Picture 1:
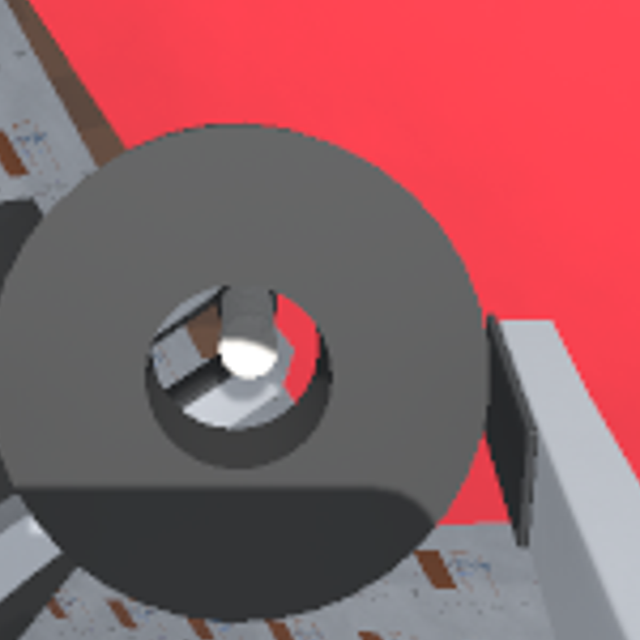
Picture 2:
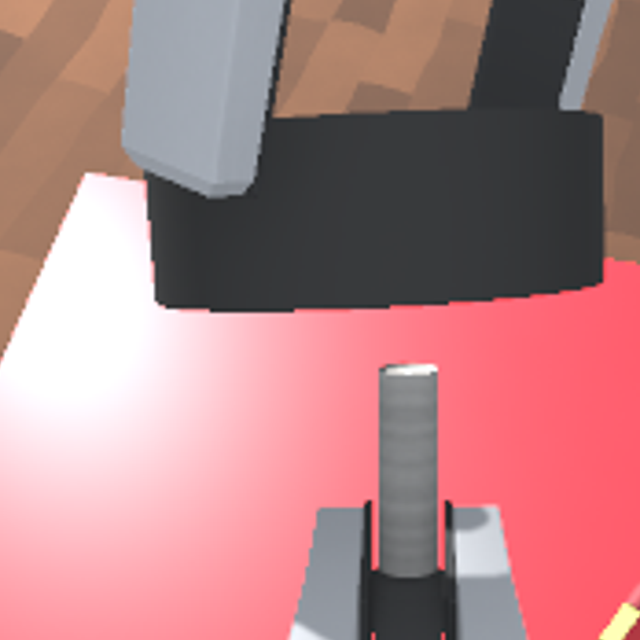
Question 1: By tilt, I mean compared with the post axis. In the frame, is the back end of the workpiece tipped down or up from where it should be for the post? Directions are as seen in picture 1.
up
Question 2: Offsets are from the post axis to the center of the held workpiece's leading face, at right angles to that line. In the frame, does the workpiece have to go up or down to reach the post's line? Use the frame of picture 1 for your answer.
It has to go down in the frame.
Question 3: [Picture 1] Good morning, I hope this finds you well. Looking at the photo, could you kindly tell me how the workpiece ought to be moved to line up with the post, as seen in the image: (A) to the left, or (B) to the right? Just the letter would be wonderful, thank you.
B
